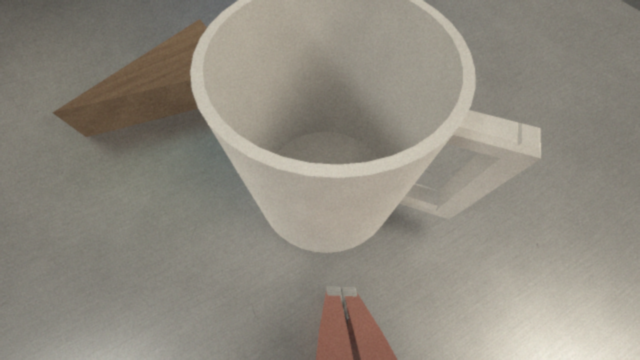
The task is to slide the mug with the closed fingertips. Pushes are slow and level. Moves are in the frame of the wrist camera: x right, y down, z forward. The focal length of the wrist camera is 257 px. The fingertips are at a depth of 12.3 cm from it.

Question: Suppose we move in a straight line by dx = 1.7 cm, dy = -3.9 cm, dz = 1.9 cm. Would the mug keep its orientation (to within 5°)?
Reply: No

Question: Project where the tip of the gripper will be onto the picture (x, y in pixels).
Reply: [369, 212]

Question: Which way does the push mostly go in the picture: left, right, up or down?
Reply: up

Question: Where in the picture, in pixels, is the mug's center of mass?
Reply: [338, 154]

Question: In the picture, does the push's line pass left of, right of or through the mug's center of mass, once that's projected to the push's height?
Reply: Right of it
